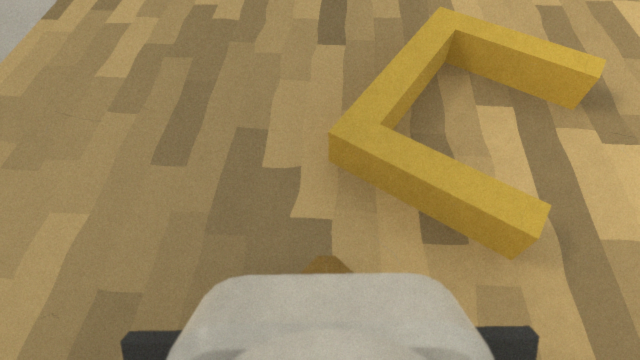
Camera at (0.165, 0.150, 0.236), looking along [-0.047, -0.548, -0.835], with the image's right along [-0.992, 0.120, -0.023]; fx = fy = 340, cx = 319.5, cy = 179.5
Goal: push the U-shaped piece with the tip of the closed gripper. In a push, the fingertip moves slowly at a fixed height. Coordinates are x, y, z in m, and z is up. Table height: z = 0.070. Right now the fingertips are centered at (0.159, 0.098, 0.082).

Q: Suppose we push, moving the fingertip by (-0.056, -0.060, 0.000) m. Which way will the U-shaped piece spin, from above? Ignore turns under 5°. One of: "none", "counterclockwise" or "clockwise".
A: none
